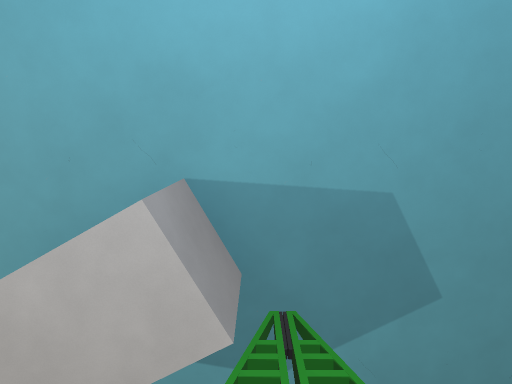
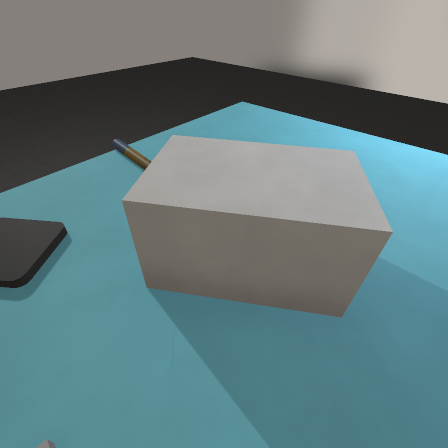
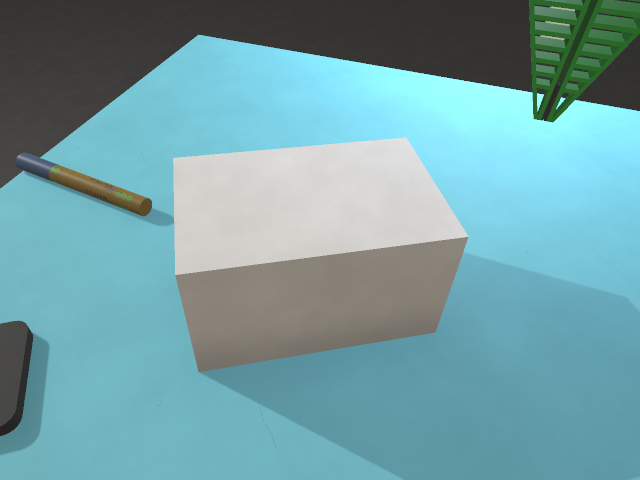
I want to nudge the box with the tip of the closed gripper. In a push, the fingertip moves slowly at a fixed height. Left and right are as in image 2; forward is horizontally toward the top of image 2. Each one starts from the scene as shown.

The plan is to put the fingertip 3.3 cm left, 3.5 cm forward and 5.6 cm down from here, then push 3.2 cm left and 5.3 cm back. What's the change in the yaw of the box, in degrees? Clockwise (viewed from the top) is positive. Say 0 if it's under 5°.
14

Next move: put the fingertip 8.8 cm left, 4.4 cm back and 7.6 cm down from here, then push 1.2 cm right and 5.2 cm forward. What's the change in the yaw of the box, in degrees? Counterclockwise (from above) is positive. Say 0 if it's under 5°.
19

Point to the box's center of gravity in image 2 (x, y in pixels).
(250, 219)

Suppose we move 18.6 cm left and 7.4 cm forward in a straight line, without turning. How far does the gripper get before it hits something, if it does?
All the way
